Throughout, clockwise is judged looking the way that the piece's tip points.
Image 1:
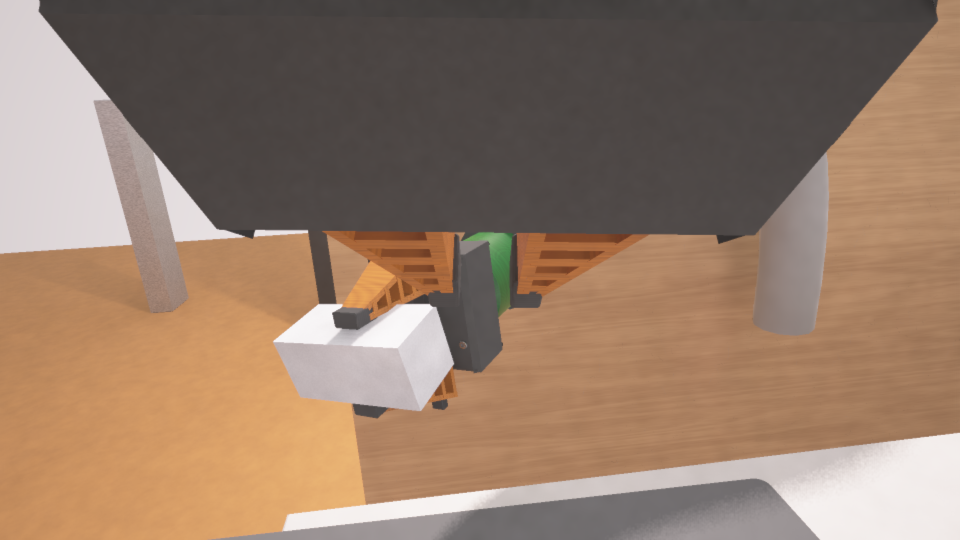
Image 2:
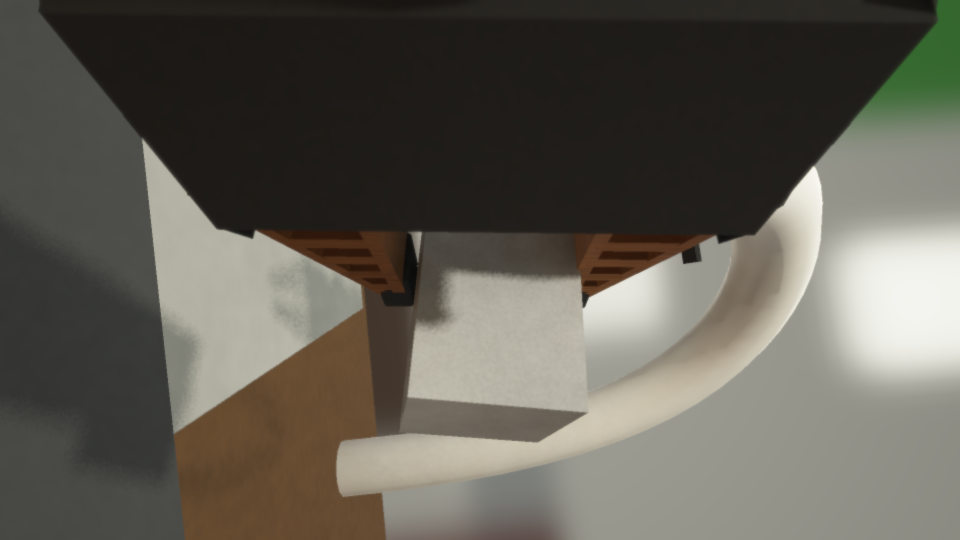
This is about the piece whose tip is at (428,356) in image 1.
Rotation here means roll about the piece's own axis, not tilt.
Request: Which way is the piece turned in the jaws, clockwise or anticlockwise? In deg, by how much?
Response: clockwise, 11°

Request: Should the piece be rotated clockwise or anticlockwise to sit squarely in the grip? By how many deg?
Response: anticlockwise, 11°
